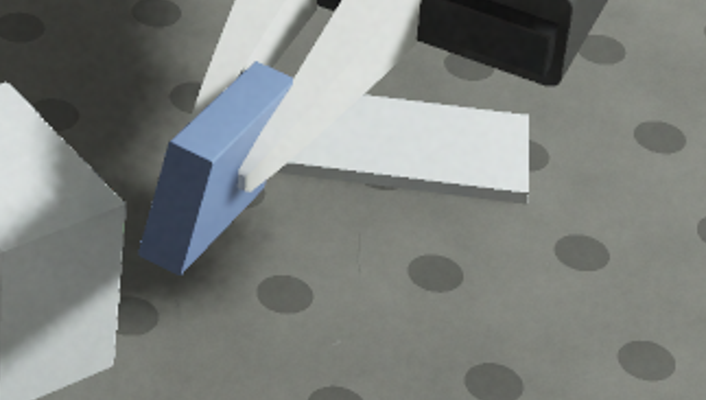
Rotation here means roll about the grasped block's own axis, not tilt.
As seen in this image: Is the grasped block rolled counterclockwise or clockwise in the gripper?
Clockwise
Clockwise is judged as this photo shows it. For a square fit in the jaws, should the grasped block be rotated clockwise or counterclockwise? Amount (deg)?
5° counterclockwise
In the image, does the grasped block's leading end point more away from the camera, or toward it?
Toward
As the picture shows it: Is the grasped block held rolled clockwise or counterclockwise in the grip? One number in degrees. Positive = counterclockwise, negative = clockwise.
-5
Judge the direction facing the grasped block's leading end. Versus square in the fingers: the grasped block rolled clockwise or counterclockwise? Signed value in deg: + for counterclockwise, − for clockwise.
-5
